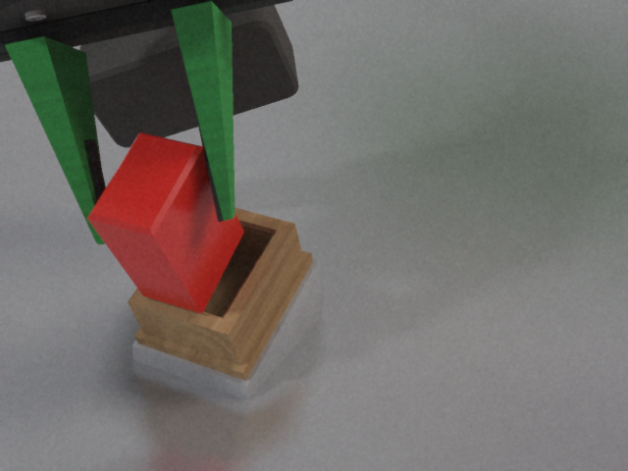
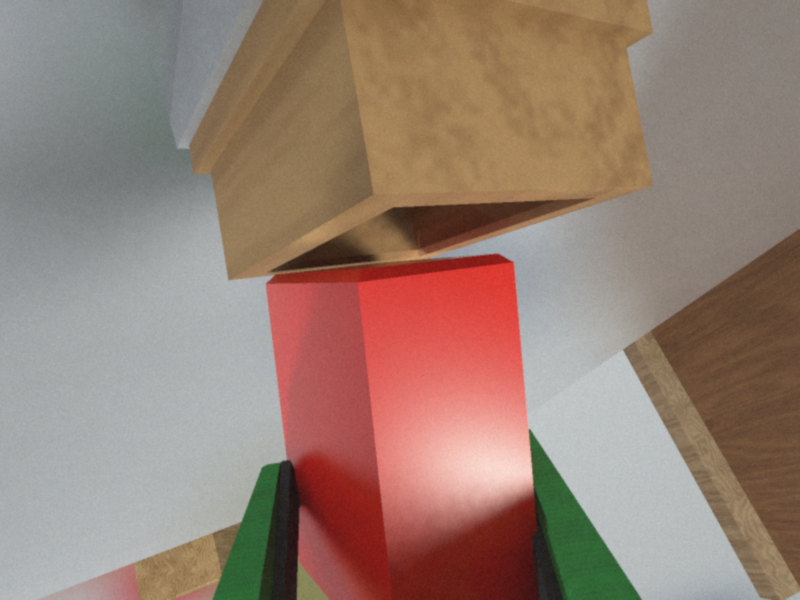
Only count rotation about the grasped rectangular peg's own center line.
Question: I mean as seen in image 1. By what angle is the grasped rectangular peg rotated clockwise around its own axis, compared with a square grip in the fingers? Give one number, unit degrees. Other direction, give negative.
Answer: 30
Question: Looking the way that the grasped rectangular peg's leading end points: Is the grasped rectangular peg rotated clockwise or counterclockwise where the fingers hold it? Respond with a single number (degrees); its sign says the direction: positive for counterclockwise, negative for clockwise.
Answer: -30
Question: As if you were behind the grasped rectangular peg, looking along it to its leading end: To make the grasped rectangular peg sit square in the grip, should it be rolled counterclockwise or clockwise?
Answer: counterclockwise
